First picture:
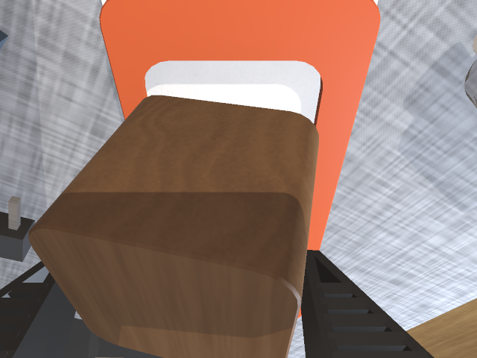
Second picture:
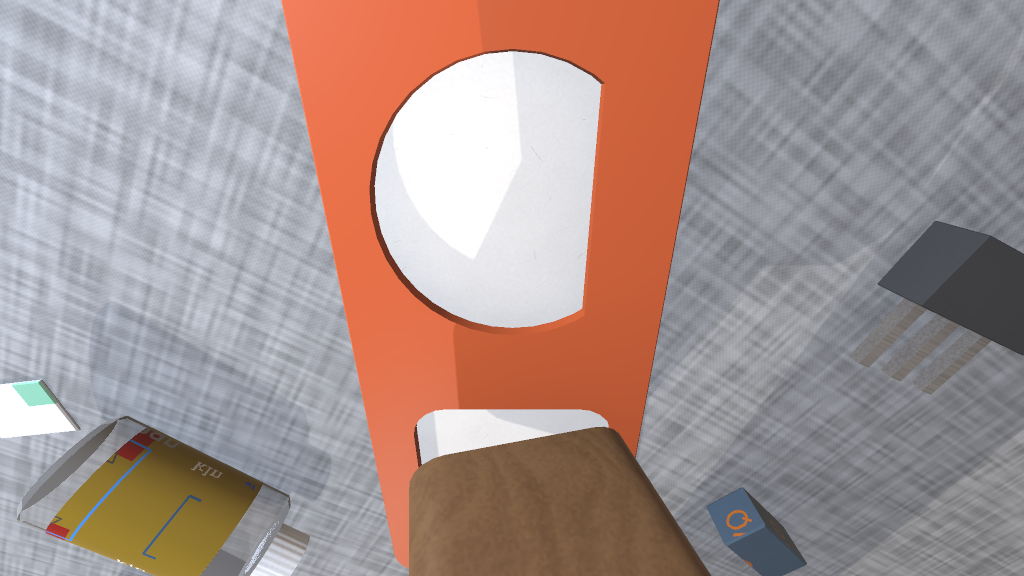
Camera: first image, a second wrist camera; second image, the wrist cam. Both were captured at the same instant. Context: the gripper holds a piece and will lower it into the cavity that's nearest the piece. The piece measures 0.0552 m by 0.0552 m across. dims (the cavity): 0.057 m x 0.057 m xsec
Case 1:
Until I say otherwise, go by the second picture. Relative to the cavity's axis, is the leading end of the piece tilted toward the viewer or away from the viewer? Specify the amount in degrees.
0.3° away
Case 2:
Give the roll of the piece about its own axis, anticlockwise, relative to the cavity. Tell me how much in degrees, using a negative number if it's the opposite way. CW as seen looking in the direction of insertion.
0.0
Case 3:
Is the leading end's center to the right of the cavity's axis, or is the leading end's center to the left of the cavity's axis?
Right
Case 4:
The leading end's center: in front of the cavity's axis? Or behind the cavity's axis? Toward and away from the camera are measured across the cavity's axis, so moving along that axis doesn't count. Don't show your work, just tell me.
In front
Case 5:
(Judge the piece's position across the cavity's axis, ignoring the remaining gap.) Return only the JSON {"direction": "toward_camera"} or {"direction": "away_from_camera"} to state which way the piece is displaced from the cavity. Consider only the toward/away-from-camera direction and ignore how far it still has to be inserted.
{"direction": "toward_camera"}
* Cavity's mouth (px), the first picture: (233, 138)
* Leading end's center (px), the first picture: (226, 175)
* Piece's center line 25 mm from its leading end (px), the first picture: (203, 233)
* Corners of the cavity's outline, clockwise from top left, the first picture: (136, 60), (328, 60), (303, 195), (164, 195)
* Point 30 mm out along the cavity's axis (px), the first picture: (232, 199)
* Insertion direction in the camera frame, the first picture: [0.00, -0.68, 0.74]
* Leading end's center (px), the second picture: (521, 515)
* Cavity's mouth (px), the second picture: (512, 480)
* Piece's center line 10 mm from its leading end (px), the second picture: (531, 551)
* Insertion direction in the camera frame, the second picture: [0.00, -0.42, 0.91]
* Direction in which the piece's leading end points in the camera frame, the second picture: [-0.23, -0.40, 0.88]
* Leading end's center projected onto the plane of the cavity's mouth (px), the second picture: (520, 470)
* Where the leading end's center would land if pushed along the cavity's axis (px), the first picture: (227, 148)
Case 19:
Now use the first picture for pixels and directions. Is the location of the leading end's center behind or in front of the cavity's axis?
Behind
